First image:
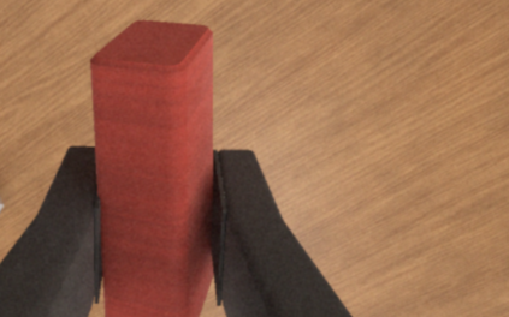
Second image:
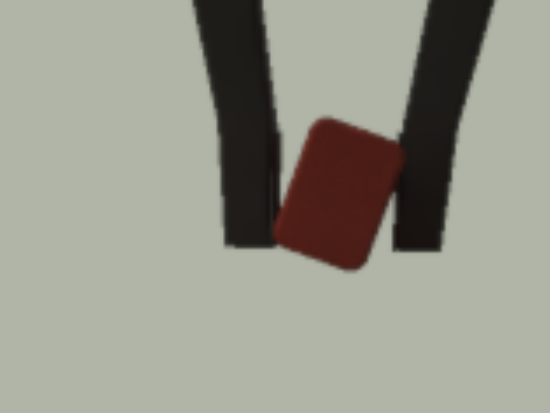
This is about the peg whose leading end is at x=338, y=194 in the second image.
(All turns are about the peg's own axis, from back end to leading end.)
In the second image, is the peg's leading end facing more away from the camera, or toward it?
Toward
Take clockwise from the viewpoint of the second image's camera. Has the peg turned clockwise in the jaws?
Yes
